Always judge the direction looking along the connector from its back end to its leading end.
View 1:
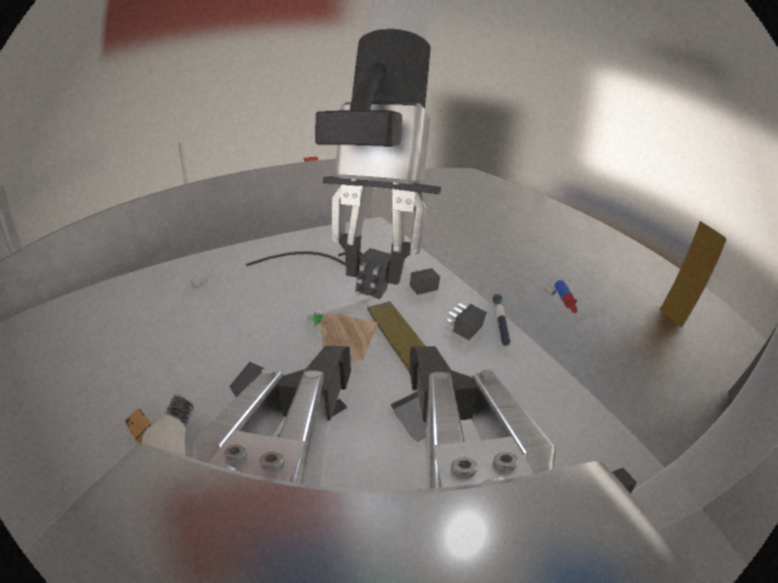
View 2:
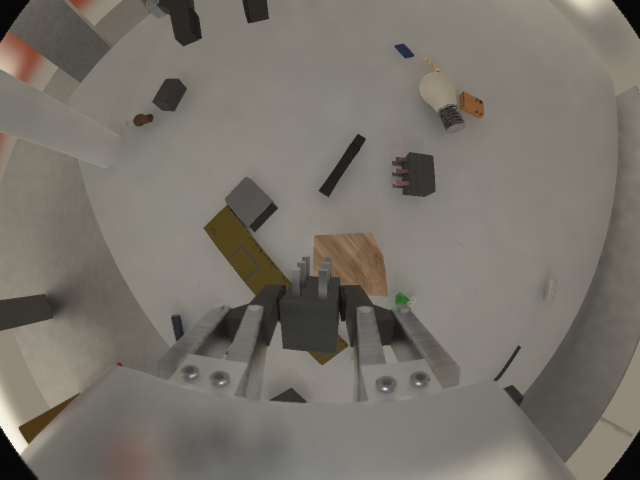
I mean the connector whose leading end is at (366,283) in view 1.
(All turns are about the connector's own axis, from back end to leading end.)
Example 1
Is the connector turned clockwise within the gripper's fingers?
no

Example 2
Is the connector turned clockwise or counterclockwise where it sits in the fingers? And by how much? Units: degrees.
7 degrees counterclockwise
